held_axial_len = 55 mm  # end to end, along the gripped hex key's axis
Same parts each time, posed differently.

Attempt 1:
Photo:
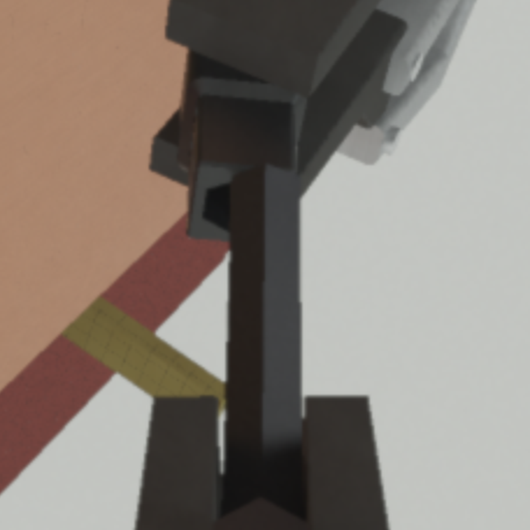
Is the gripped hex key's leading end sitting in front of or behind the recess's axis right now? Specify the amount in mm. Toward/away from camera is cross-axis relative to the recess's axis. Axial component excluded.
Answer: in front, 5.8 mm
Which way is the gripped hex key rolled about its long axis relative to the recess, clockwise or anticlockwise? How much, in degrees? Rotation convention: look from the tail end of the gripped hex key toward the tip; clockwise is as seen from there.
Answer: anticlockwise, 8°
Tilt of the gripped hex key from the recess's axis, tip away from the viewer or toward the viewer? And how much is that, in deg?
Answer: toward, 7°
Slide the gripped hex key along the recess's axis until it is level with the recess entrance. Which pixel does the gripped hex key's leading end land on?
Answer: (265, 171)

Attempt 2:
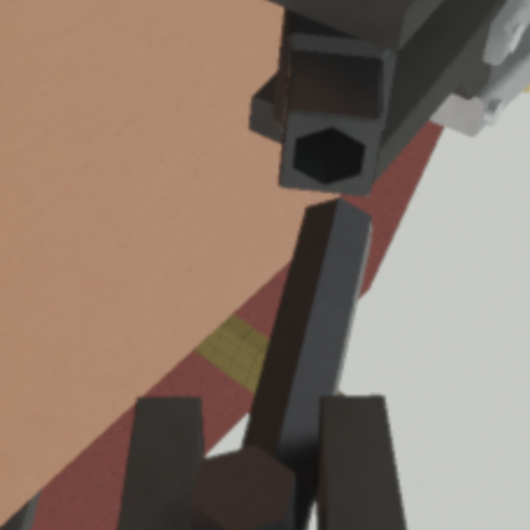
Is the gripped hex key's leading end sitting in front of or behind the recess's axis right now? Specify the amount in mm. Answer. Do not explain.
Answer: 0.0 mm
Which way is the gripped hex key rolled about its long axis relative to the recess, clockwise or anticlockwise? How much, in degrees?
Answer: anticlockwise, 4°
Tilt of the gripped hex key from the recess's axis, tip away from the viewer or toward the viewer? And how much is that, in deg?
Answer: away, 2°
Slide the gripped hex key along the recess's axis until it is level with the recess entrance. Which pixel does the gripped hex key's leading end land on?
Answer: (342, 157)

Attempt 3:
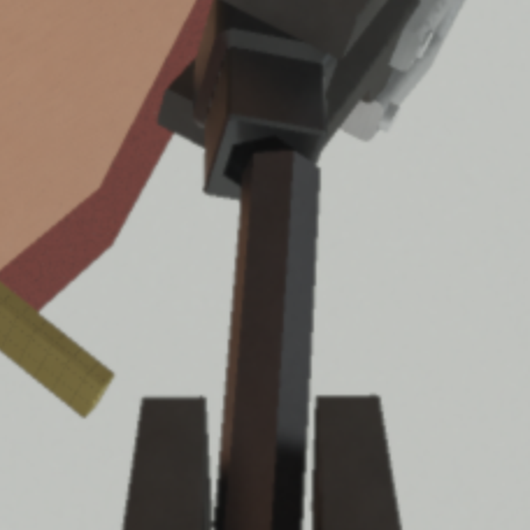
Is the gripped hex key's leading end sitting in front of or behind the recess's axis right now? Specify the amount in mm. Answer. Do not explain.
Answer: in front, 1.5 mm
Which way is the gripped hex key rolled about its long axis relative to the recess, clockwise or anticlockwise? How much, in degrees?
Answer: clockwise, 3°
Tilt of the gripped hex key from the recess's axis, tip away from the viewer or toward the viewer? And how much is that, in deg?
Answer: toward, 13°
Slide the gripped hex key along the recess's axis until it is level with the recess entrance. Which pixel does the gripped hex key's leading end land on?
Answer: (281, 156)

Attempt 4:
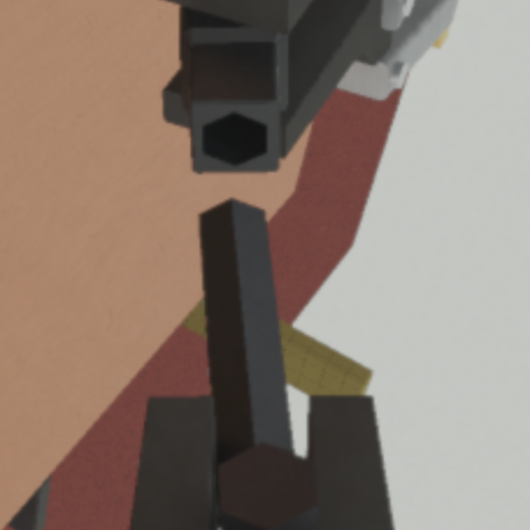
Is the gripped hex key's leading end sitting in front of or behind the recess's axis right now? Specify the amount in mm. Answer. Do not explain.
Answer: in front, 6.2 mm
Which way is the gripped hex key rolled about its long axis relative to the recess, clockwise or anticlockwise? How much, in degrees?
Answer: 0°
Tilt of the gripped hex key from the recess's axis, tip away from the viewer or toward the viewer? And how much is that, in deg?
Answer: away, 4°
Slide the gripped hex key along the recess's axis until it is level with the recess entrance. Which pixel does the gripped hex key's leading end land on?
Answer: (230, 103)

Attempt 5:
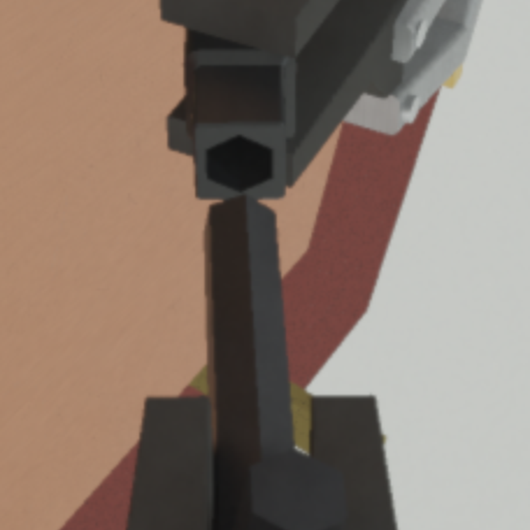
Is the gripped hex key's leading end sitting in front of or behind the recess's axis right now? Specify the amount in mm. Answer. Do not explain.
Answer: in front, 4.7 mm
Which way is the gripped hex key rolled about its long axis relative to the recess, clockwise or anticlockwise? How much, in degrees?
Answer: clockwise, 10°
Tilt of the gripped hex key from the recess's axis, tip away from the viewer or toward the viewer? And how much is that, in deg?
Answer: away, 1°
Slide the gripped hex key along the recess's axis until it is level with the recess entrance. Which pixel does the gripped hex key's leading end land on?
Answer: (239, 135)

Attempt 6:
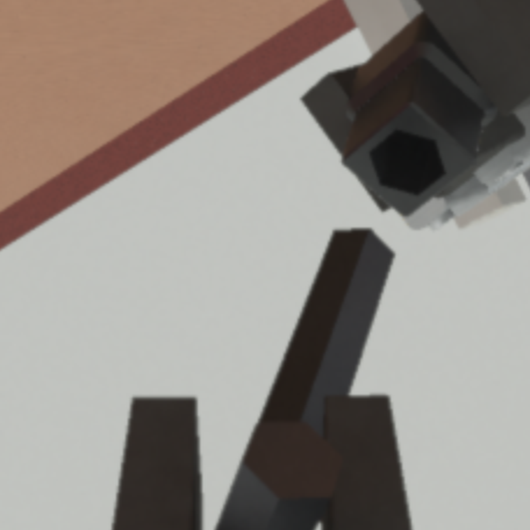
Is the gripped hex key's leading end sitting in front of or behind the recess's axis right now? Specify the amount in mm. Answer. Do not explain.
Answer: behind, 5.2 mm
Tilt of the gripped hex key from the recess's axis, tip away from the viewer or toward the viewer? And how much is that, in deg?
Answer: toward, 1°
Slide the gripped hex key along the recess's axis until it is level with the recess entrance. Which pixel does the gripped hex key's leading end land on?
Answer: (376, 191)
